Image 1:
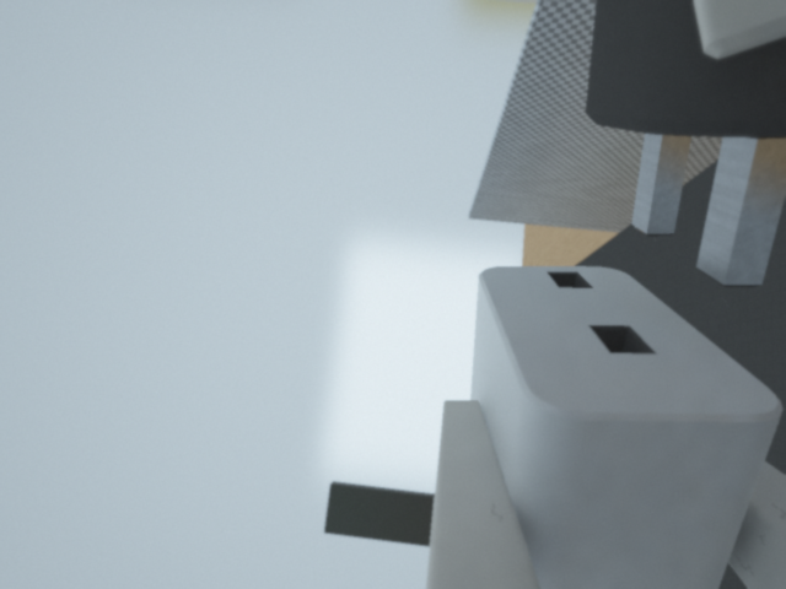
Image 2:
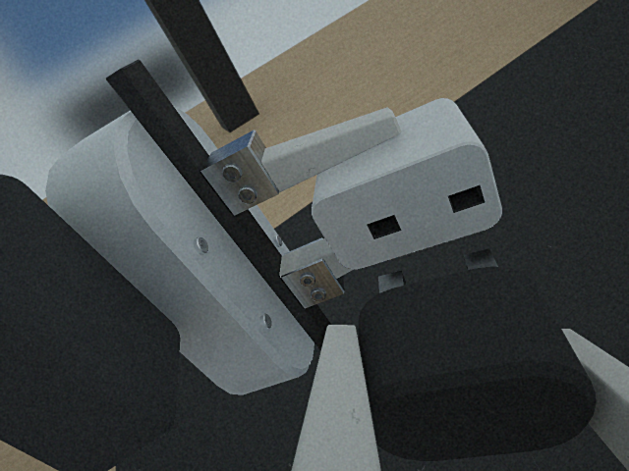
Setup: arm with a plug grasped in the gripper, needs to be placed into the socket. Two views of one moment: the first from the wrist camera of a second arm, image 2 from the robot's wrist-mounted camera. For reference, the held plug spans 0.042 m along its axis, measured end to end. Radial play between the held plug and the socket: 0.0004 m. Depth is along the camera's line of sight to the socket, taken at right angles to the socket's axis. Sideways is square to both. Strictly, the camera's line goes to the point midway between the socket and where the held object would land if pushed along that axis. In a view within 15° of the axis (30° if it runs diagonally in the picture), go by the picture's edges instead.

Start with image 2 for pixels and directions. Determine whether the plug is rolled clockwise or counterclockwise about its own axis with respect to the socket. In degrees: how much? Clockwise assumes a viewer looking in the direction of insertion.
3 degrees clockwise
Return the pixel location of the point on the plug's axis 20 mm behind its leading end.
[447, 325]
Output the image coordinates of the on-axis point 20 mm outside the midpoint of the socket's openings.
[437, 263]
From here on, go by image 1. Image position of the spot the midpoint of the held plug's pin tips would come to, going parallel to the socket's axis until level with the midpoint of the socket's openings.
[669, 311]
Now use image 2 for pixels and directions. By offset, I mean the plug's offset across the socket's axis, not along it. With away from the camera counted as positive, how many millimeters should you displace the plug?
-10.8 mm
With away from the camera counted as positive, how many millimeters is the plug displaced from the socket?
10.8 mm
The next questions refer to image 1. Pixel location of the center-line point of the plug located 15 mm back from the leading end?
[704, 139]
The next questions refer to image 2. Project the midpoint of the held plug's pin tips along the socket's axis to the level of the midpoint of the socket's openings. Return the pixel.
[427, 245]
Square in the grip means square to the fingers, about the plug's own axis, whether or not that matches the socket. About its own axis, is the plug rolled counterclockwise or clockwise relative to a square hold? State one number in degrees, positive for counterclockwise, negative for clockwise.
23
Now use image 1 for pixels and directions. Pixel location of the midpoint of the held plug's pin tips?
[683, 251]
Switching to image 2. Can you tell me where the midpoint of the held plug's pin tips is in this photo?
[433, 267]
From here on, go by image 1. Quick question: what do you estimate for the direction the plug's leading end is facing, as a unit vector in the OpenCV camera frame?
[0.04, 0.93, 0.38]
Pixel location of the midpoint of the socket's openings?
[591, 305]
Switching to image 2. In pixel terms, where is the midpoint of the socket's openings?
[423, 213]
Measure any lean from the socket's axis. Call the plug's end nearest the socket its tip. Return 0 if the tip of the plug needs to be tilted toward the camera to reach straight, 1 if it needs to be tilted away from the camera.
0
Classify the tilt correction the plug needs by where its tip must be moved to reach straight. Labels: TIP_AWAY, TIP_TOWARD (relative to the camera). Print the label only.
TIP_TOWARD
